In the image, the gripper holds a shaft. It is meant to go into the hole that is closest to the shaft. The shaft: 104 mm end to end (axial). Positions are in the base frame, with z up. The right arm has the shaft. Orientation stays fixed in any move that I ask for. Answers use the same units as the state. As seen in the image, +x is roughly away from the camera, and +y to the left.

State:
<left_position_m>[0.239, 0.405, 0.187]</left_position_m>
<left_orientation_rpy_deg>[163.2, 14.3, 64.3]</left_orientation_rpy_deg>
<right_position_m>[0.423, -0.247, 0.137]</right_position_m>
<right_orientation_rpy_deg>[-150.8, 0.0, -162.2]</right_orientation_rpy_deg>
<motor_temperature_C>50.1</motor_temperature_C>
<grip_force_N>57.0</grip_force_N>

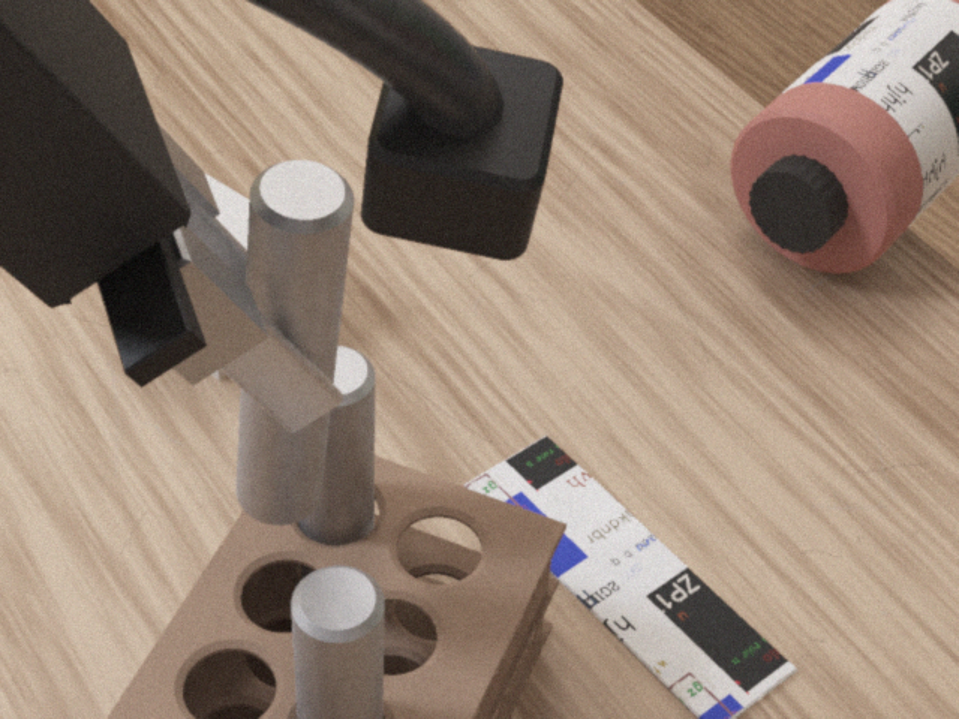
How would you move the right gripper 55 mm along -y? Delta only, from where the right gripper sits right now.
[0.000, -0.055, 0.000]

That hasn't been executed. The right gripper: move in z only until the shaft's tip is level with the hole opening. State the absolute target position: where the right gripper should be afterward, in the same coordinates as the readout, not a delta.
[0.423, -0.247, 0.097]
